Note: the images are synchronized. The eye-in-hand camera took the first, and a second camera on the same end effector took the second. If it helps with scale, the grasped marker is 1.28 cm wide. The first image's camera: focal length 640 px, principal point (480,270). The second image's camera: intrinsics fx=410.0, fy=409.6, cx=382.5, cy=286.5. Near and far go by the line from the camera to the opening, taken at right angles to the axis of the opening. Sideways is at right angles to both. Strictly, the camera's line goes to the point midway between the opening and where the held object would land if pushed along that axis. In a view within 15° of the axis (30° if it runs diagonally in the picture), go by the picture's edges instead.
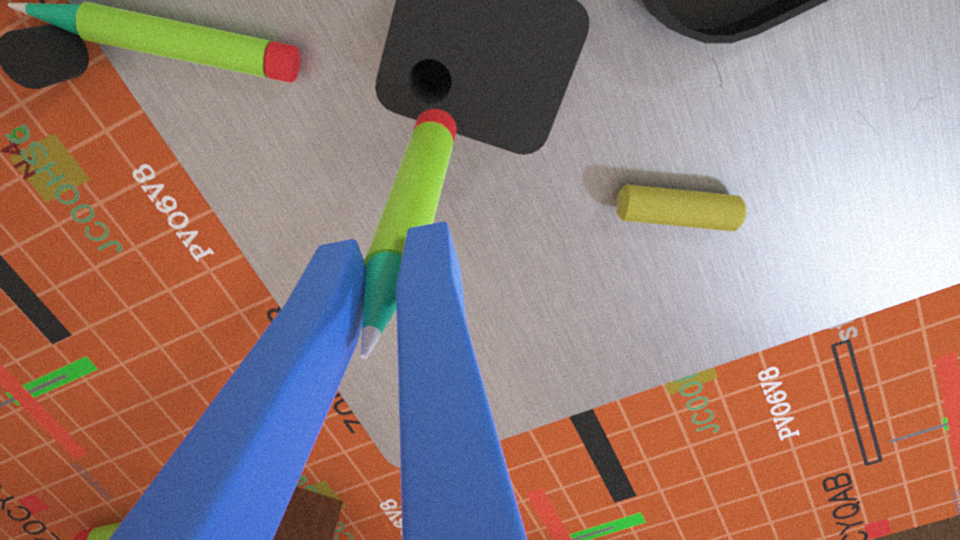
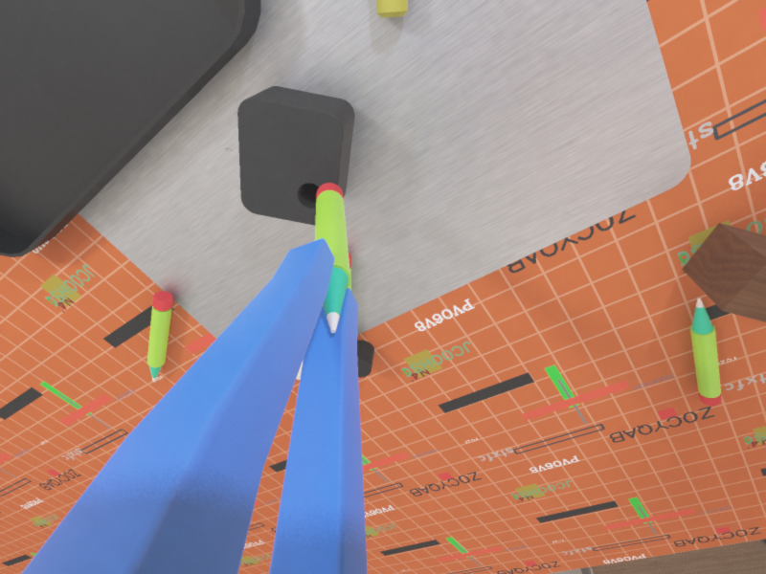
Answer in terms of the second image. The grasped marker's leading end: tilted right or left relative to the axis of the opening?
Left
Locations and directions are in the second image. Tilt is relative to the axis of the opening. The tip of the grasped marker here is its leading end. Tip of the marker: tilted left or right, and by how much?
Left by 11°
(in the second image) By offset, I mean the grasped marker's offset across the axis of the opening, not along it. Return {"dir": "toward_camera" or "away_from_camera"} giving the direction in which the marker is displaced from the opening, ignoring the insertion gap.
{"dir": "toward_camera"}
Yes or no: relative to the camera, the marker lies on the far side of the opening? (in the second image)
No
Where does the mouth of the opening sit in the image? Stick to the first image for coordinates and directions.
(430,81)
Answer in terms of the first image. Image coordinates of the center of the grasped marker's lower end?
(436,126)
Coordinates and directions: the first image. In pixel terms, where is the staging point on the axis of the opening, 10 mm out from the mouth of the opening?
(426,87)
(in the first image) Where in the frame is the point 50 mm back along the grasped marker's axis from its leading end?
(408,214)
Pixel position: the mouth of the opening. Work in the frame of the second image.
(310,196)
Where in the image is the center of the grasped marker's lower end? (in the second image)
(329,194)
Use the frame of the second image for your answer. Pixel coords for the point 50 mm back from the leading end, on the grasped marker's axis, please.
(331,246)
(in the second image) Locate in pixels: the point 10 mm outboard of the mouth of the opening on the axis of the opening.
(305,203)
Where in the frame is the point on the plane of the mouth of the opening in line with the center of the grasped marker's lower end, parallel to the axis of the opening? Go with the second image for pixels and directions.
(332,188)
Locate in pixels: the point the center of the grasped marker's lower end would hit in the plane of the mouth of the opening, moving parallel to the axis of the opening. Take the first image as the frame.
(438,120)
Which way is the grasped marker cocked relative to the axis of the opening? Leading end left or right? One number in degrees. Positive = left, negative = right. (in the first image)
-4
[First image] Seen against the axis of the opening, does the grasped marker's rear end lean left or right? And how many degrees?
Left, 4 degrees
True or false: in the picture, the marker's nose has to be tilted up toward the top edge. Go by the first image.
False
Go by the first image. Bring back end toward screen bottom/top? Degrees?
Toward screen top, 12°
